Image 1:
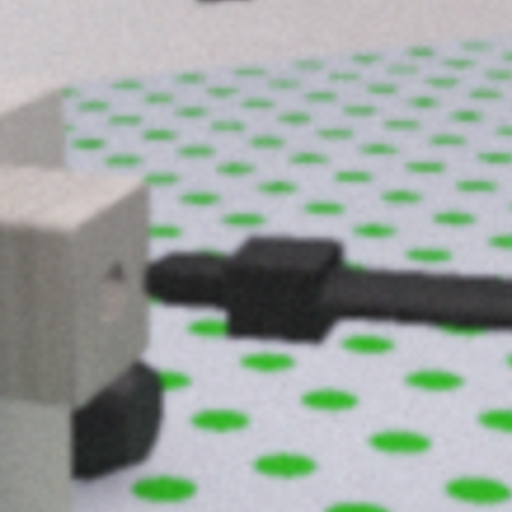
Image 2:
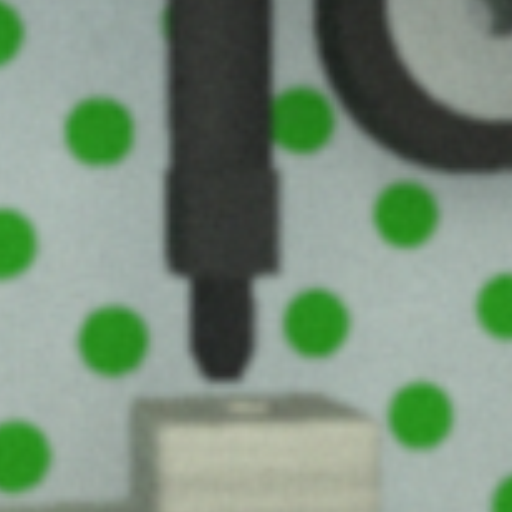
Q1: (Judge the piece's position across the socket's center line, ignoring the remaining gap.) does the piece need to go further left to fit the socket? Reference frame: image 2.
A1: no

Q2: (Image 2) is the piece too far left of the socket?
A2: yes

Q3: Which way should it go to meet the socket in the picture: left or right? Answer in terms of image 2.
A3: Right

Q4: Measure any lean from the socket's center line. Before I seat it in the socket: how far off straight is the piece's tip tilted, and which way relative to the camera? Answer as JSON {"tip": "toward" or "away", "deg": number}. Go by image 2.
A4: {"tip": "away", "deg": 3}

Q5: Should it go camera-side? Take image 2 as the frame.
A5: No.

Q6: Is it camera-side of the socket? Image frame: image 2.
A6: Yes.
